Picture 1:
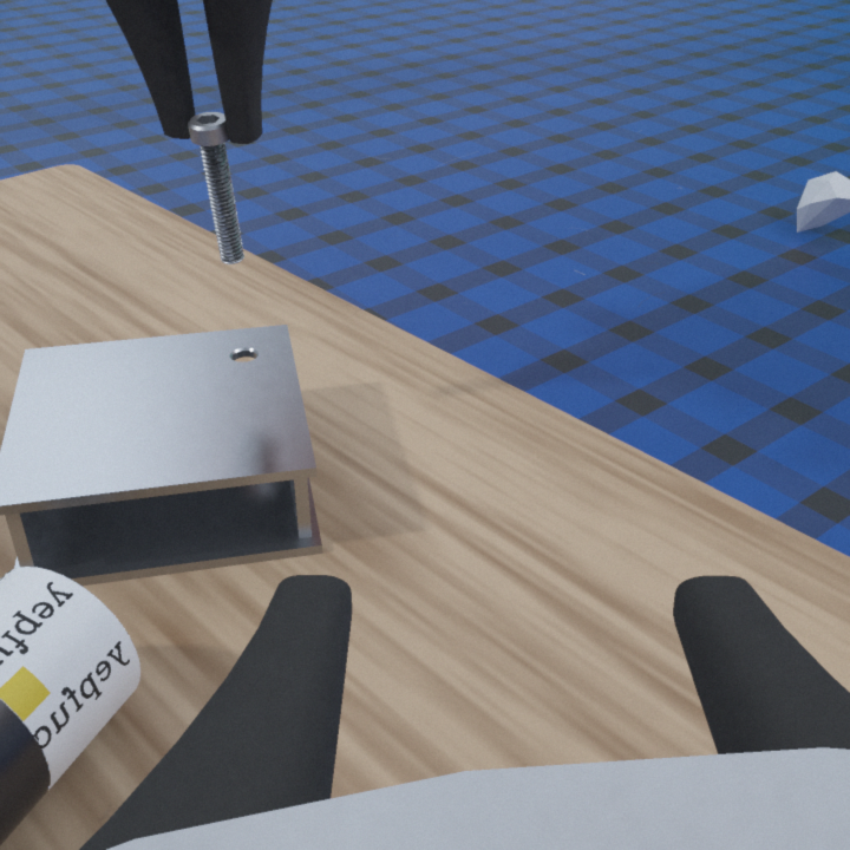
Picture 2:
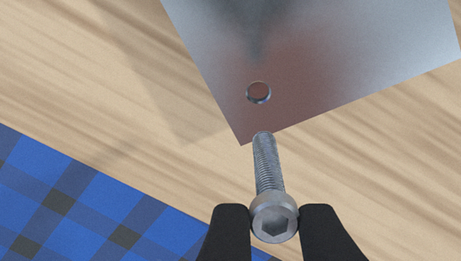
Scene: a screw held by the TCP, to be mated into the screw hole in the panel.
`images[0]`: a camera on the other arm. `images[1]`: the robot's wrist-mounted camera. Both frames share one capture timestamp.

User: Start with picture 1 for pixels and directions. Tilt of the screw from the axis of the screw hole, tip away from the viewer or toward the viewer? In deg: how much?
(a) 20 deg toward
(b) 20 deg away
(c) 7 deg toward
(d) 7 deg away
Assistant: d

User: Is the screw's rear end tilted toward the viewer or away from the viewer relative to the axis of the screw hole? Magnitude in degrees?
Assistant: 7 deg toward

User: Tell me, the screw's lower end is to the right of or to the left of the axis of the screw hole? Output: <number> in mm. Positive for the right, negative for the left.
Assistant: -0.2

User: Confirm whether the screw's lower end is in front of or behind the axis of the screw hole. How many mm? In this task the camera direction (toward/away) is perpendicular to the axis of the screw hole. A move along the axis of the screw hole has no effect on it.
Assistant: 0.2 mm behind

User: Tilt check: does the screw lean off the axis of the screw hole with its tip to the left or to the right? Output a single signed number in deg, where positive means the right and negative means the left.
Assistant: 3

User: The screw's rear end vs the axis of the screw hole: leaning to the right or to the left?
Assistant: left
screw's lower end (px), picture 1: (232, 258)
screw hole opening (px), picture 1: (244, 354)
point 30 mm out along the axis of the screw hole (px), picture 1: (232, 248)
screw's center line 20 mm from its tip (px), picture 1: (219, 185)
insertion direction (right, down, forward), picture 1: [0.00, 0.83, 0.55]
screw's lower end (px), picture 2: (263, 141)
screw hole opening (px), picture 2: (258, 92)
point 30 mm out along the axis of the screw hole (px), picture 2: (263, 146)
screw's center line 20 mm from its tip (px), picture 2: (269, 180)
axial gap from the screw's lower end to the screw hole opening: 27.3 mm
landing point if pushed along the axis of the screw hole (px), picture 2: (259, 92)
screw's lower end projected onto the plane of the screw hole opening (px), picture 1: (243, 354)

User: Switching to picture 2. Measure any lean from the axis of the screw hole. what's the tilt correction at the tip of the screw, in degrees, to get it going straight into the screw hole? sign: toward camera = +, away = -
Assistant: +7°

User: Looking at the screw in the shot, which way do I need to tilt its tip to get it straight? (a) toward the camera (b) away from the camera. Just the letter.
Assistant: a
